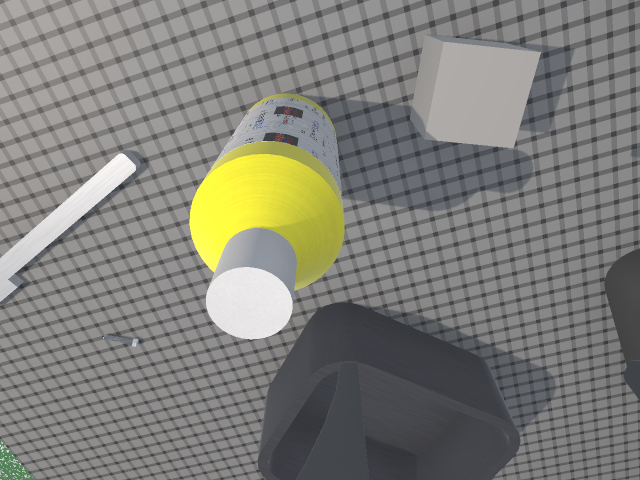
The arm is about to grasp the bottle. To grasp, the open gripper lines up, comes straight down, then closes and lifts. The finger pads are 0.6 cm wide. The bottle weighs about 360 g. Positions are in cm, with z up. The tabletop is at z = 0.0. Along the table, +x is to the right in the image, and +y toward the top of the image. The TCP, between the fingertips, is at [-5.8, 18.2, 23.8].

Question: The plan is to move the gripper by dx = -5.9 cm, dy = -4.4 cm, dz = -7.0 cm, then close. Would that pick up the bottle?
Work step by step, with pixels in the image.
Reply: Open fingertips: [188, 331] and [337, 330]
Their height above the table: 16.8 cm
Way in: clear.
Between the pads: nothing. They close 0.9 cm to the side of it.
Answer: No.

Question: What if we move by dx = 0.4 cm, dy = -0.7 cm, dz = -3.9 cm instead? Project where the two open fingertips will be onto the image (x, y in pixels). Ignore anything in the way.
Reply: [362, 295] and [559, 293]

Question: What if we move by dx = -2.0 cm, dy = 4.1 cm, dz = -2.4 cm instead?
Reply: [266, 148] and [528, 145]
